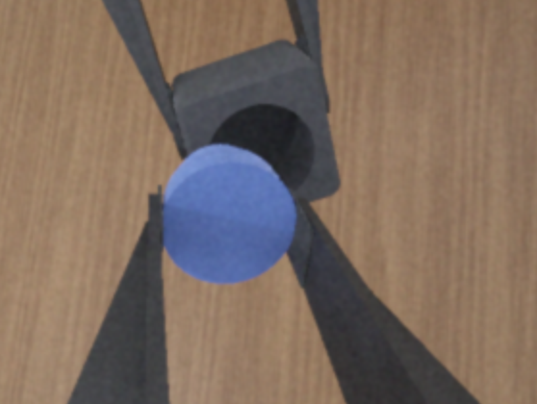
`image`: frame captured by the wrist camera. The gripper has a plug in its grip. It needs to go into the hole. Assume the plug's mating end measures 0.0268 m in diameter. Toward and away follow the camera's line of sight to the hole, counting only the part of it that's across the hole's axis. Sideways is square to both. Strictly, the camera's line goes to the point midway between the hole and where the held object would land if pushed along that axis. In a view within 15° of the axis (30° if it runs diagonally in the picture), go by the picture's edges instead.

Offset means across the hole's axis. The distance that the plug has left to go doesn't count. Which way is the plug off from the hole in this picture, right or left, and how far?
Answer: Left, 12.3 mm
